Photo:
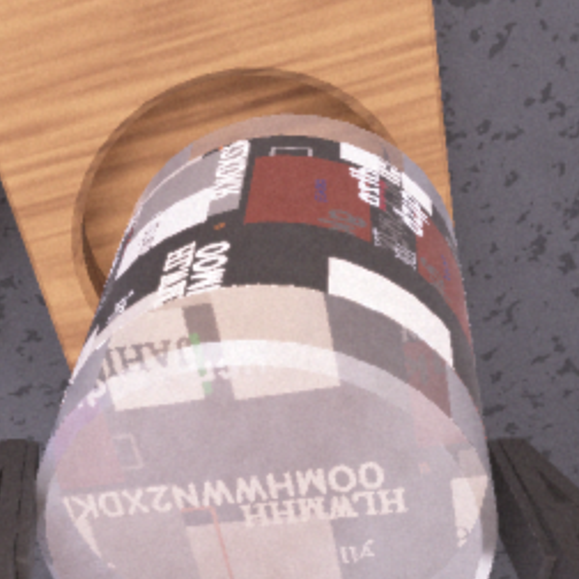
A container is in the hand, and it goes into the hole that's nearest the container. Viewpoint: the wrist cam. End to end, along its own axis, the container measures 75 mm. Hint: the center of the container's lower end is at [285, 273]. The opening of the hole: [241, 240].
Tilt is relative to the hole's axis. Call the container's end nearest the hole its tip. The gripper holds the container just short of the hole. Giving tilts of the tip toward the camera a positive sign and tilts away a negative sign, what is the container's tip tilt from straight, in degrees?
-3°

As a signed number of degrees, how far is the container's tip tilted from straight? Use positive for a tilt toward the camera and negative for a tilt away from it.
-3°

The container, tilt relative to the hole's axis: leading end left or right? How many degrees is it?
10° right

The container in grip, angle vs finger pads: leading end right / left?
right

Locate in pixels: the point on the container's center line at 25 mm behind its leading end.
[277, 345]

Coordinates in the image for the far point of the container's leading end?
[312, 399]

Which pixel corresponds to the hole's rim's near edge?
[202, 87]

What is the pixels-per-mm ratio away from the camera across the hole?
4.8

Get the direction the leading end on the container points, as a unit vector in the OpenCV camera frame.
[0.18, -0.62, 0.77]

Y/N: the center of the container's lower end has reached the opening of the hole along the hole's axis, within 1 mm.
no

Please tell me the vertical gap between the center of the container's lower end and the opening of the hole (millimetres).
15.3

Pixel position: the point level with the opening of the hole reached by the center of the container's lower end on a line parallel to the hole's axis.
[274, 234]

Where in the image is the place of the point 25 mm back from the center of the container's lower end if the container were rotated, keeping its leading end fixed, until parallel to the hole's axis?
[305, 347]
